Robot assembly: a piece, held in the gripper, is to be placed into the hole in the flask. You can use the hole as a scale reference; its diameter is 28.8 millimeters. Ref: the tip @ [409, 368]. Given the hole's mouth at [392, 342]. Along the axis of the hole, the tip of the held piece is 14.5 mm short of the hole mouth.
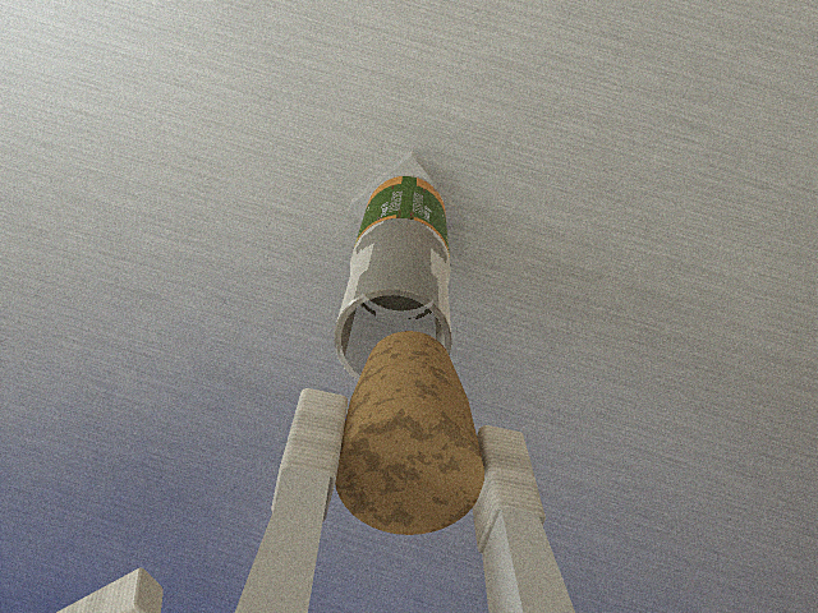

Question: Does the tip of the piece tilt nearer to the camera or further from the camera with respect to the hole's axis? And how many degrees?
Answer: 0.3° nearer
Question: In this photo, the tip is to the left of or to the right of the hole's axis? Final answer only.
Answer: Right
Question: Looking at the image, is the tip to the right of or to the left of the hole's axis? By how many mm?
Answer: 5 mm right
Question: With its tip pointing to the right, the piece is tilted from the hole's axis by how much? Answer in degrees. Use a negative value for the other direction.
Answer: -1.5
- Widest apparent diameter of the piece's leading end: 84 px
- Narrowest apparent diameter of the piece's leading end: 72 px
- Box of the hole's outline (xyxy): [341, 295, 444, 386]
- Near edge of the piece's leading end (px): [412, 331]
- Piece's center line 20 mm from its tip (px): [409, 413]
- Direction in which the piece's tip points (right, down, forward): [0.00, -0.43, 0.90]
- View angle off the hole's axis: 28.3°
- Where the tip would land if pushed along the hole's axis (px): [410, 341]
